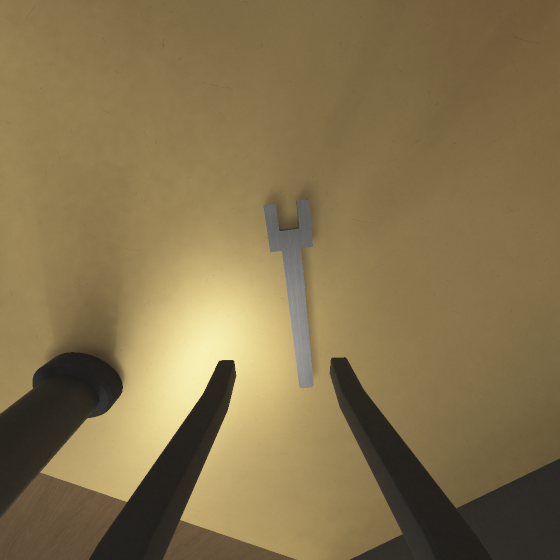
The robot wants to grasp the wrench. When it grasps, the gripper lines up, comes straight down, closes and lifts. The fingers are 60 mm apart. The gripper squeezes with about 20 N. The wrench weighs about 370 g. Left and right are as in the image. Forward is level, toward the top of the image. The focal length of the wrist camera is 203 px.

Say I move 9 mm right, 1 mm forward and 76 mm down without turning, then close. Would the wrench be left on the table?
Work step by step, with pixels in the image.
Open fingertips: [259, 308] and [321, 306]
Their height above the table: 21 mm
Way in: clear.
Between the pads: nothing. They close 10 mm short of it.
Answer: Yes
